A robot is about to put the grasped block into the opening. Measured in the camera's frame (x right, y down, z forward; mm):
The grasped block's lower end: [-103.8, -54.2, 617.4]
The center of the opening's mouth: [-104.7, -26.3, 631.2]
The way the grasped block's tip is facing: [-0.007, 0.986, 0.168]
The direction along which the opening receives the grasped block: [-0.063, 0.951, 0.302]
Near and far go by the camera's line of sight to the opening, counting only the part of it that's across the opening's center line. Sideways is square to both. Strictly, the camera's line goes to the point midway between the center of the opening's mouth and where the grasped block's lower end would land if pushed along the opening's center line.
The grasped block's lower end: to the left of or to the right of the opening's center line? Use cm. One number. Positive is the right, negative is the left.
-0.18

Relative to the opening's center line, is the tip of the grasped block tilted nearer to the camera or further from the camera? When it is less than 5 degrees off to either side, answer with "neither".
Nearer

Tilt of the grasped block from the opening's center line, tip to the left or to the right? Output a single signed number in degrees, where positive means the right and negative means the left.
2

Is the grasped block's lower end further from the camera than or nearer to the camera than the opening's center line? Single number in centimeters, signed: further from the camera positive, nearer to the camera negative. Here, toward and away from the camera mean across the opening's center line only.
-0.45
